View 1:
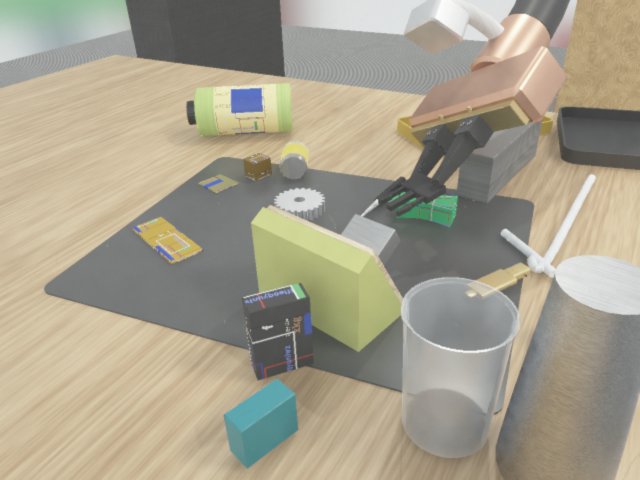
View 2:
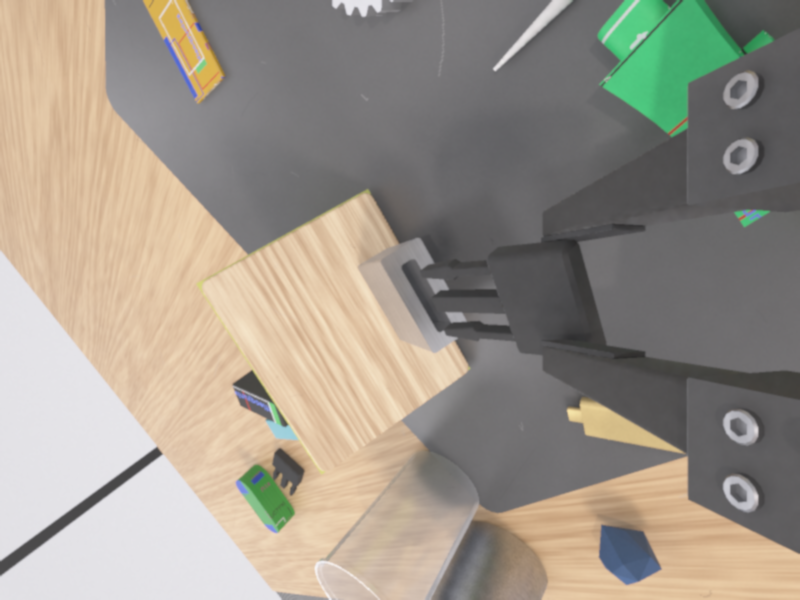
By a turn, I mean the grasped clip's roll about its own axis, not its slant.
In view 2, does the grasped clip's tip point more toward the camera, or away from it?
away
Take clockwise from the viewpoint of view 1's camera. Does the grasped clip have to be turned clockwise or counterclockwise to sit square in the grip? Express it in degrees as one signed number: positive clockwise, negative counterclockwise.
-30
